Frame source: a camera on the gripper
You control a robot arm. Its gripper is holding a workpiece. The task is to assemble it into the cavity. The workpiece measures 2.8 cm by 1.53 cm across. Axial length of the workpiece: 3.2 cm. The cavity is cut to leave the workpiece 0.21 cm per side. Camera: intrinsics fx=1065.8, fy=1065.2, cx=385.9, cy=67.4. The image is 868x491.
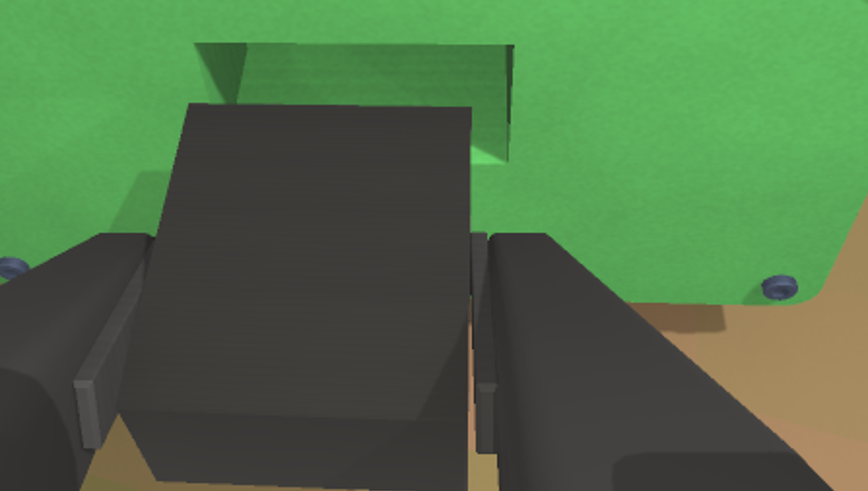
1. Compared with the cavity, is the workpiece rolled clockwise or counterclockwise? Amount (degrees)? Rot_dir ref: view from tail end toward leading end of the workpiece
0 degrees
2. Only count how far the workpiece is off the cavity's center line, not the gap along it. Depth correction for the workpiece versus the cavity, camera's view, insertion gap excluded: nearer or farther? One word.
nearer
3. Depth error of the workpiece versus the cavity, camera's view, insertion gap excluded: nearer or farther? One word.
farther
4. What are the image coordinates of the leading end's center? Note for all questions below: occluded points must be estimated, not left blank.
(335, 151)
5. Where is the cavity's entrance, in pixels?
(358, 106)
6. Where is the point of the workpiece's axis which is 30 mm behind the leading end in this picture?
(302, 431)
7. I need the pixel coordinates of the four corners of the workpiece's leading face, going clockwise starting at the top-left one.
(188, 101), (471, 105), (470, 196), (215, 191)
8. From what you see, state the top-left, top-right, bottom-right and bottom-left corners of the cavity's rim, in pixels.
(193, 42), (514, 44), (508, 164), (225, 159)
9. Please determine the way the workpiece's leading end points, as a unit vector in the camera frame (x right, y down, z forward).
[0.06, -0.74, 0.67]
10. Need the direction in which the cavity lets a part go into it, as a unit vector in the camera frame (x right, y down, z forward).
[0.06, -0.74, 0.67]
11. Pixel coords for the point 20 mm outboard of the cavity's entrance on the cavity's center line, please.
(342, 269)
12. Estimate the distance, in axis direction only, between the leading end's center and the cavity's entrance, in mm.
6 mm
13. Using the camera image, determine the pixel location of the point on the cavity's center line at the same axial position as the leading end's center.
(354, 148)
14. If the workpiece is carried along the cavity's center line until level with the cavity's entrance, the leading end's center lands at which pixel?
(340, 109)
